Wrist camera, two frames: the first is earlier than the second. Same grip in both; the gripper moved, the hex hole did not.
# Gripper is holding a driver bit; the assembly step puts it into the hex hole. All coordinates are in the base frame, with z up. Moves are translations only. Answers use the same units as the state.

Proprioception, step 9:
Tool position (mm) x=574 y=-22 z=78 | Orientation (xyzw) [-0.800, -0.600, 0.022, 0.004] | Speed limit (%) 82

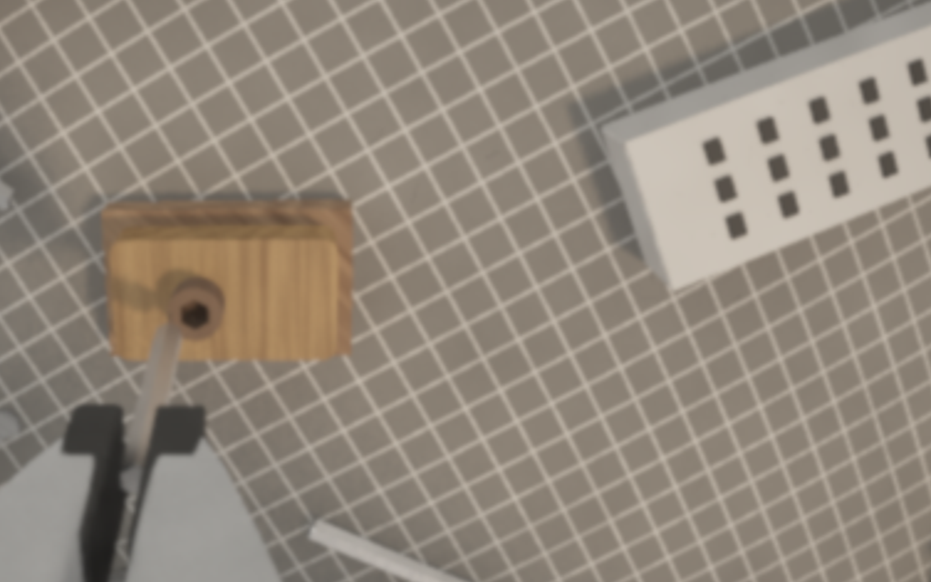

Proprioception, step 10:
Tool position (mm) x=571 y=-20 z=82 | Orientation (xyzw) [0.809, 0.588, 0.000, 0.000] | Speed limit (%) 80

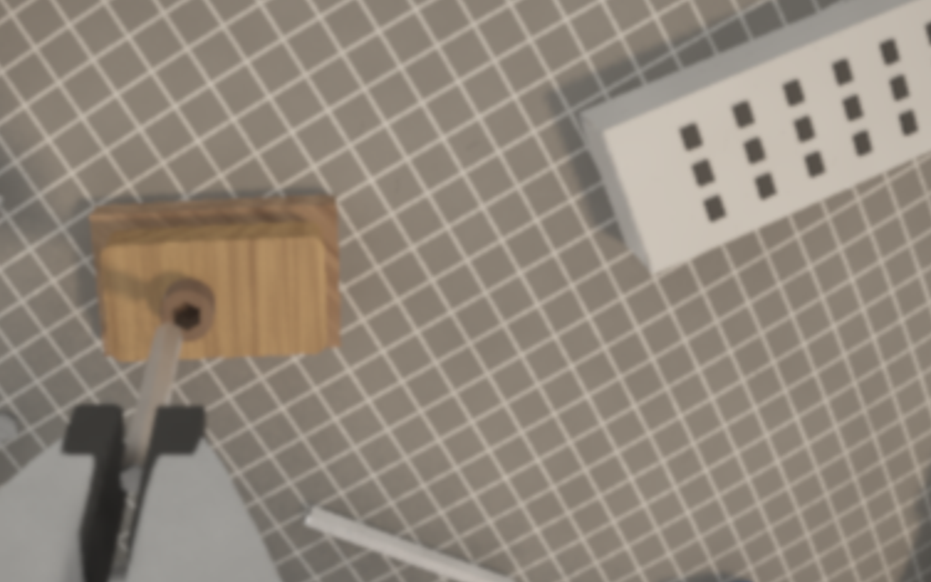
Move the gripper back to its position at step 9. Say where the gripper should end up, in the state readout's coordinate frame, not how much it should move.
x=574 y=-22 z=78
